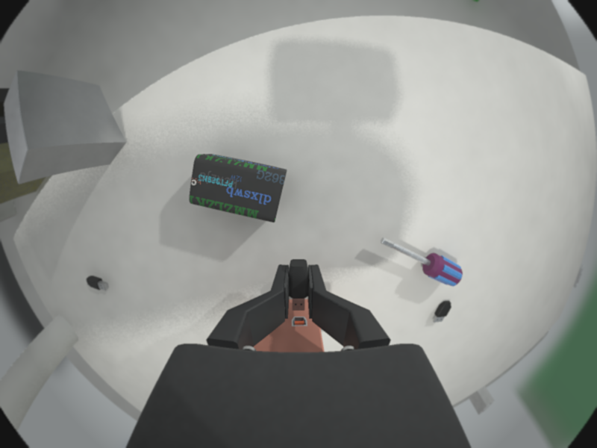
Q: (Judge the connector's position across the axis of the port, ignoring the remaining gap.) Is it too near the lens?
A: No

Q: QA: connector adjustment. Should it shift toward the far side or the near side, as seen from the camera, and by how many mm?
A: Near side, 1.9 mm

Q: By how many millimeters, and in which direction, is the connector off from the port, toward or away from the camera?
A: 1.9 mm away from the camera
